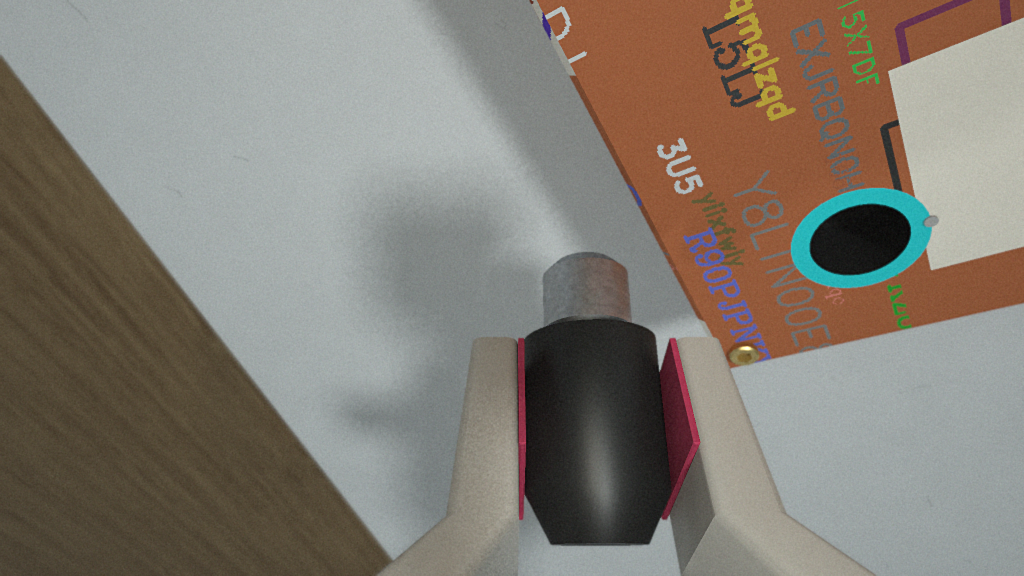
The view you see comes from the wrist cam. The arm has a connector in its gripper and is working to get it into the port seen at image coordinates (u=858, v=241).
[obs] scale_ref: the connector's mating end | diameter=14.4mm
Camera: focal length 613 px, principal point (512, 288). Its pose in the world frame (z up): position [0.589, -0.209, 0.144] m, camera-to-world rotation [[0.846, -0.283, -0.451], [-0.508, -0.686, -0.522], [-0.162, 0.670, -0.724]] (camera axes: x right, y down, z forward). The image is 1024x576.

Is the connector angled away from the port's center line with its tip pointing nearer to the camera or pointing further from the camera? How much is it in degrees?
nearer, 25°
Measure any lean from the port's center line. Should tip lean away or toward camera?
away
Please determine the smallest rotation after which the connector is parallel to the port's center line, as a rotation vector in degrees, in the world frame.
[-24, 4, 0]
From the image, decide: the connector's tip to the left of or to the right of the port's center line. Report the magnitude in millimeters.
left, 43.9 mm
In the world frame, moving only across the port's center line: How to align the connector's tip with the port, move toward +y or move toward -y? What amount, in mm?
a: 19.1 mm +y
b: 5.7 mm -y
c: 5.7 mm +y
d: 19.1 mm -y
d
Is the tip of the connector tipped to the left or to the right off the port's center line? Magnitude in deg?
left, 1°
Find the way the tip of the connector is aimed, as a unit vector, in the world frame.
[0.07, 0.41, -0.91]
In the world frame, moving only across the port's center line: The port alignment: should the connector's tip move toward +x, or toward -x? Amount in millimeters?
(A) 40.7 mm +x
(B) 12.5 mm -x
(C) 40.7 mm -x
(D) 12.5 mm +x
A
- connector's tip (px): (584, 265)
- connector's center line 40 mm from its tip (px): (597, 514)
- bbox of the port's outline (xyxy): [809, 203, 911, 275]
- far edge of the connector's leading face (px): (591, 277)
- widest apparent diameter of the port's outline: 104 px
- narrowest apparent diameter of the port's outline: 68 px
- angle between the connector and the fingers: 20°
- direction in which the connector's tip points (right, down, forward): [0.00, -0.91, 0.41]
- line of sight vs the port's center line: 41°
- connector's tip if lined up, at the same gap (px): (871, 273)
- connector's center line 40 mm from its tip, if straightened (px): (559, 474)
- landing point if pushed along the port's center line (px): (587, 236)
